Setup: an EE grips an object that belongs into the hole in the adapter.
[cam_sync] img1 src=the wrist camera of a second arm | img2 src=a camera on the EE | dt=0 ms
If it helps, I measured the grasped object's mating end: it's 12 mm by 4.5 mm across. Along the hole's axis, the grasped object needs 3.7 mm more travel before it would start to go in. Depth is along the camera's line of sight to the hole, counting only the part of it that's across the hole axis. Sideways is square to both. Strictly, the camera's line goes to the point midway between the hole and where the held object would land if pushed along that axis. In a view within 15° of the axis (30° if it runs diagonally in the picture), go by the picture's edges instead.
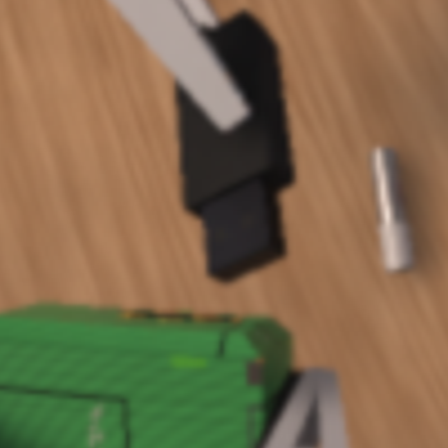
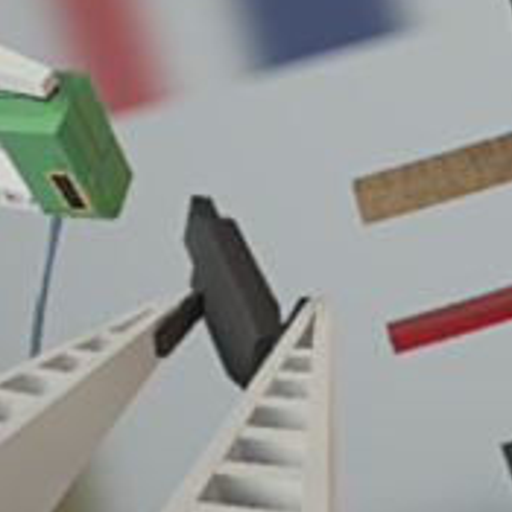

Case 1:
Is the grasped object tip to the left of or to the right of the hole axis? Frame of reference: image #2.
Right
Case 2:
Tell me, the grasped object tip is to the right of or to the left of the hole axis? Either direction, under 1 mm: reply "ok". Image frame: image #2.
Right
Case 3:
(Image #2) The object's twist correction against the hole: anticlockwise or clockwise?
The twist correction is anticlockwise.
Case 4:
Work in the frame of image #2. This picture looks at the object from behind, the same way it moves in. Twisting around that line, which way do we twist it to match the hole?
Counterclockwise.
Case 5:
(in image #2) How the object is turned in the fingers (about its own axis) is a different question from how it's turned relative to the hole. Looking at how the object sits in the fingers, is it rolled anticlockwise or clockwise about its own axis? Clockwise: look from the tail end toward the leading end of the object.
Clockwise
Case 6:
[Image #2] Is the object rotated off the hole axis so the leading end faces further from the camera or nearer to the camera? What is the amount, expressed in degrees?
28 degrees further
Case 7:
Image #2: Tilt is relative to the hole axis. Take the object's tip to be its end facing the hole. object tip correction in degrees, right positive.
19
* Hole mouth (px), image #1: [181, 316]
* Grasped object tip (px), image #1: [247, 266]
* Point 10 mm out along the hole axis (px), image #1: [182, 233]
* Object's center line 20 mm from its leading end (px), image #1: [234, 153]
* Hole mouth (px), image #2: [69, 192]
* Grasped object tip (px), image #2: [196, 218]
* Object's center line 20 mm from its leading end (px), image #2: [222, 277]
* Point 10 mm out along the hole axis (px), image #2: [55, 227]
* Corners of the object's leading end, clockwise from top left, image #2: [191, 194], [211, 195], [202, 241], [182, 241]
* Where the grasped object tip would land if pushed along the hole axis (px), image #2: [200, 204]
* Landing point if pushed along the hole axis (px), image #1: [247, 292]
